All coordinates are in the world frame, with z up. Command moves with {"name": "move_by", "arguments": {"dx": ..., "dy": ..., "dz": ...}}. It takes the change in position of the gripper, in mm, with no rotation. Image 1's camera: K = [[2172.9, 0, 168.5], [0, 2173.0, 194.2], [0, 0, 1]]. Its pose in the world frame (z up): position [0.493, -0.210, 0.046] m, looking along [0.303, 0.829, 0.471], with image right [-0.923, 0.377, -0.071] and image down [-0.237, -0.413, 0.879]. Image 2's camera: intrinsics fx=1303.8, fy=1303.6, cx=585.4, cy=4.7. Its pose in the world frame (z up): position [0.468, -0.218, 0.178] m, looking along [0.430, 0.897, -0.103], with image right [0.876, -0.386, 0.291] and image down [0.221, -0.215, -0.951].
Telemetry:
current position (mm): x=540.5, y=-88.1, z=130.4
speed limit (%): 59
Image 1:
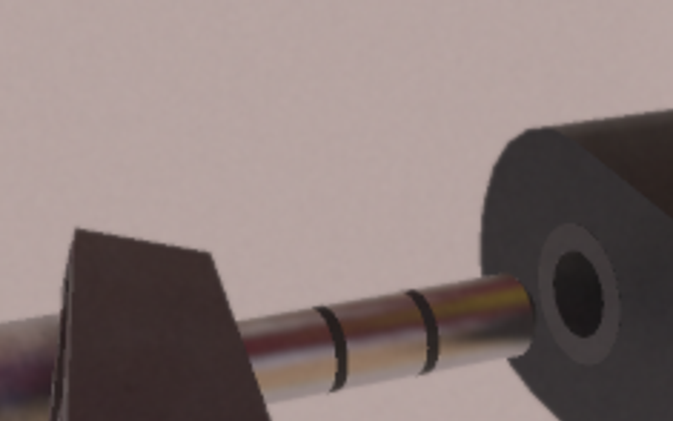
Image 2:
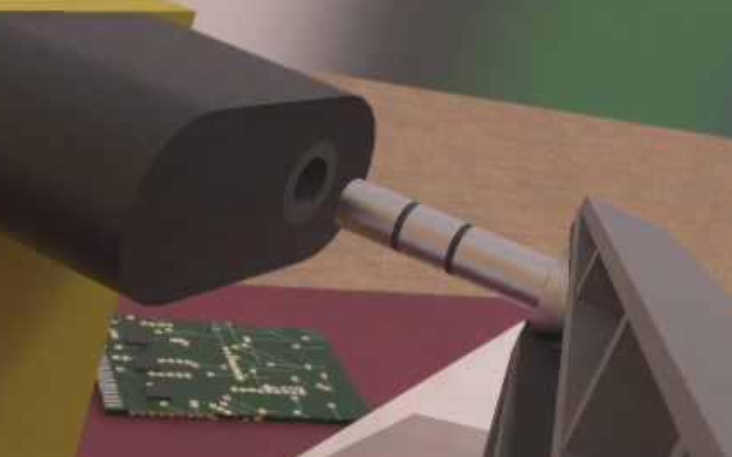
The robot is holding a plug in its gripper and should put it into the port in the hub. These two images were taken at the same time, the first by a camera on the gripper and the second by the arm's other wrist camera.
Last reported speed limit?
59%

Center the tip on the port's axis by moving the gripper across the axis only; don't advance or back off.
{"name": "move_by", "arguments": {"dx": 0.7, "dy": 0.7, "dz": 0.0}}
